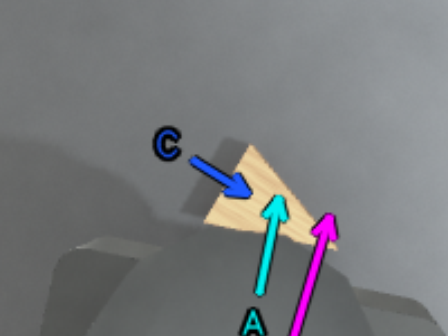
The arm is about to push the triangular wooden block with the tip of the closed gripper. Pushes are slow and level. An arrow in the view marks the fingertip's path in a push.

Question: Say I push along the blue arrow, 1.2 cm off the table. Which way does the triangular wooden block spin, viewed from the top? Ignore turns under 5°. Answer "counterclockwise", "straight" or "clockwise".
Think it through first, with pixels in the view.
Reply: The push goes from (193, 160) to (246, 193).
In the view, it goes mostly right.
The center of mass is at (264, 204).
The push's line passes through the center of mass.
Pushing right, through the center of mass, slides it with almost no turn.
Answer: straight
